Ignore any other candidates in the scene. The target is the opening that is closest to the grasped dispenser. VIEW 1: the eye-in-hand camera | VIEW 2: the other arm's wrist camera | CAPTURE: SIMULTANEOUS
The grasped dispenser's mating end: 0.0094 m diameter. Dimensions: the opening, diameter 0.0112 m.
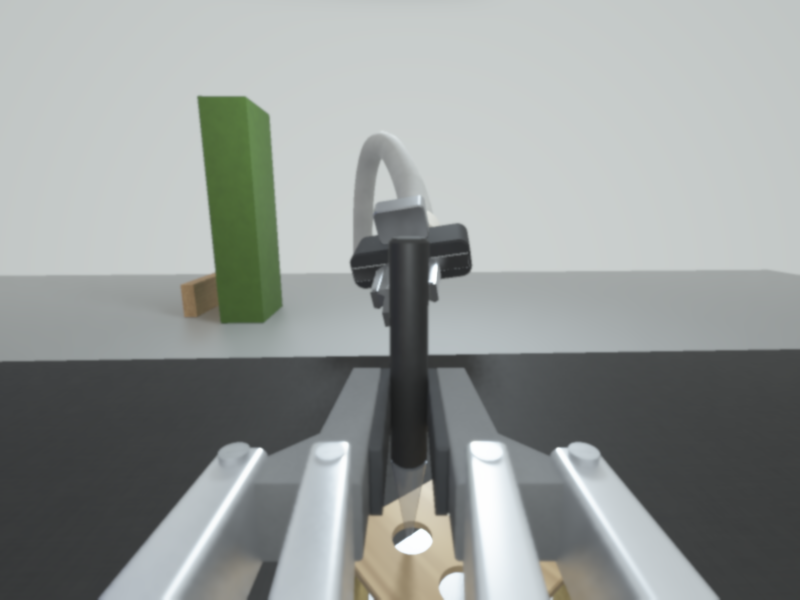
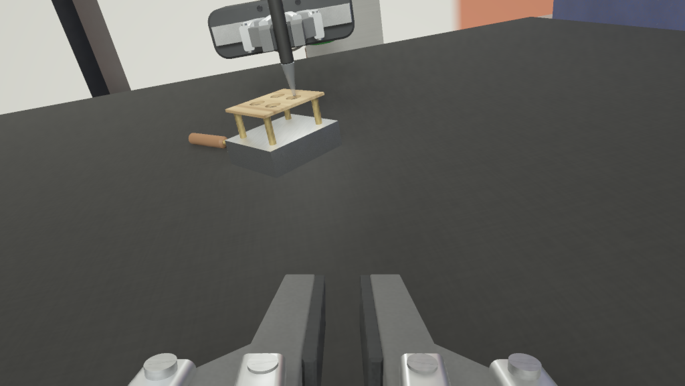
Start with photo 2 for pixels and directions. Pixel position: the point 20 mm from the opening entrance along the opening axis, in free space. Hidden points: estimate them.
[287, 69]
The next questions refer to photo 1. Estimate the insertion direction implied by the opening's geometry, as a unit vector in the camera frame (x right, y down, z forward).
[0.00, 0.98, 0.21]
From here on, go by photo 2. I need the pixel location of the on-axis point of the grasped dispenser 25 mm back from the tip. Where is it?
[287, 59]
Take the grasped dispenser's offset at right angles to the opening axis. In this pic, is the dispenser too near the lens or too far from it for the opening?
Too far
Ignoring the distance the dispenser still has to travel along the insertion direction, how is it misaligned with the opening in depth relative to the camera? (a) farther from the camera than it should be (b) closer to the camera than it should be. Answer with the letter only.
a
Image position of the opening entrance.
[293, 97]
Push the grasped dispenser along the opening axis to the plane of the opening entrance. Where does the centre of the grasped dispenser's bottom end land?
[294, 96]
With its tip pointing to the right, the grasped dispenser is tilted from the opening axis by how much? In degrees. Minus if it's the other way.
0
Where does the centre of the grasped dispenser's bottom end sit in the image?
[294, 95]
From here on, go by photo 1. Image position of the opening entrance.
[411, 536]
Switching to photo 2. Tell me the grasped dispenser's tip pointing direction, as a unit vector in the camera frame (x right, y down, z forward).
[0.15, 0.88, 0.46]
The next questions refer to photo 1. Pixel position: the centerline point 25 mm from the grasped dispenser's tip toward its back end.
[408, 452]
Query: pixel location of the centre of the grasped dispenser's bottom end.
[408, 534]
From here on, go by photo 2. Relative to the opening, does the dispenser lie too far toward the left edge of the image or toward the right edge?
It lies too far toward the right edge.
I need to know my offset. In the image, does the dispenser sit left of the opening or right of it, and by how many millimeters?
Right of it, 1 mm
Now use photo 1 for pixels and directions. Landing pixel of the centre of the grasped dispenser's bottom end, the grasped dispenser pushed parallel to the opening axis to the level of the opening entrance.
[408, 538]
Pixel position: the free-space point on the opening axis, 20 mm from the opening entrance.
[411, 472]
